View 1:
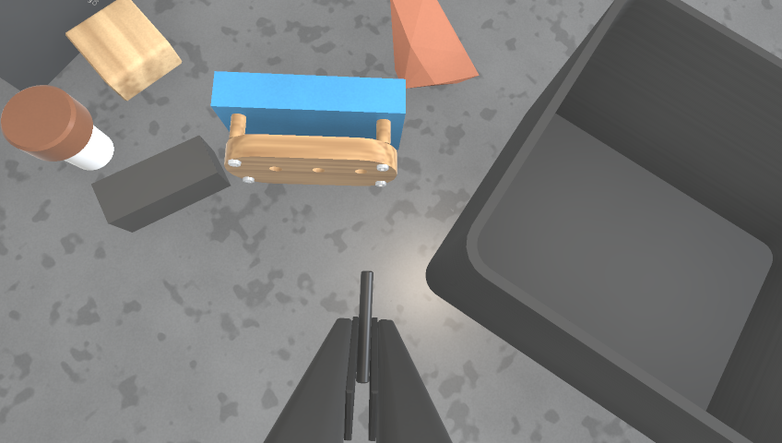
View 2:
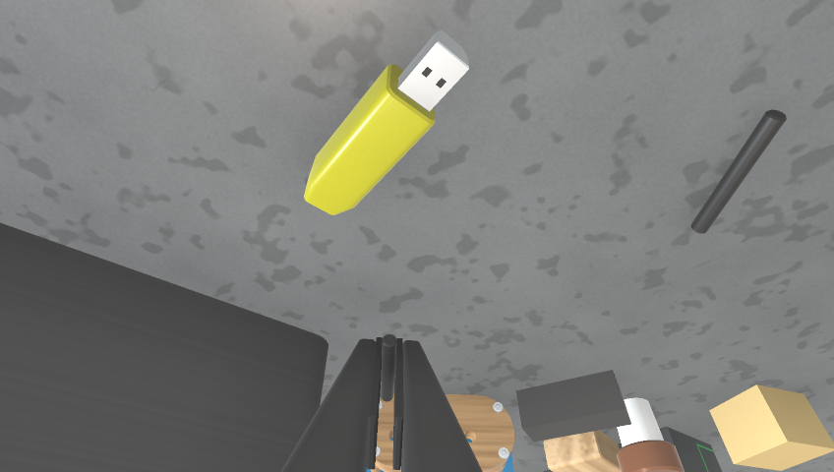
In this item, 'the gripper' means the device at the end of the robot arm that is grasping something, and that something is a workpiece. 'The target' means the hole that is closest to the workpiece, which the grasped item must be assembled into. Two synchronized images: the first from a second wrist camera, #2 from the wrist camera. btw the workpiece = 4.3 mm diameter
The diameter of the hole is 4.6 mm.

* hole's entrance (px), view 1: x=361, y=171
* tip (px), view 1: x=367, y=271
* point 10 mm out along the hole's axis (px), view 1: x=360, y=198
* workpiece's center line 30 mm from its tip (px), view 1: x=363, y=363
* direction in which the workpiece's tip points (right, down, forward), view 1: [0.03, -0.98, 0.22]
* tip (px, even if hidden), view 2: x=387, y=396
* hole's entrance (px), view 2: x=394, y=435
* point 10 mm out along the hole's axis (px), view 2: x=394, y=425
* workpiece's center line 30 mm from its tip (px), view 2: x=389, y=350
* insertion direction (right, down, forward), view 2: [-0.05, 0.70, 0.71]
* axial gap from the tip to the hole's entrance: 35.9 mm
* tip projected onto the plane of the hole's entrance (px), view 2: x=387, y=437
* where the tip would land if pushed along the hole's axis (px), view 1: x=369, y=171
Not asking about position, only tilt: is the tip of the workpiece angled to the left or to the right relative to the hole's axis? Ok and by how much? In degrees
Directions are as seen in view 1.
right, 1°
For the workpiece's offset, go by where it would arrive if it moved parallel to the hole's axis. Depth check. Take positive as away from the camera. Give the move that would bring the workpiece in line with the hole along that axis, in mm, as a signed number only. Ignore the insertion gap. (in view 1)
+0.7
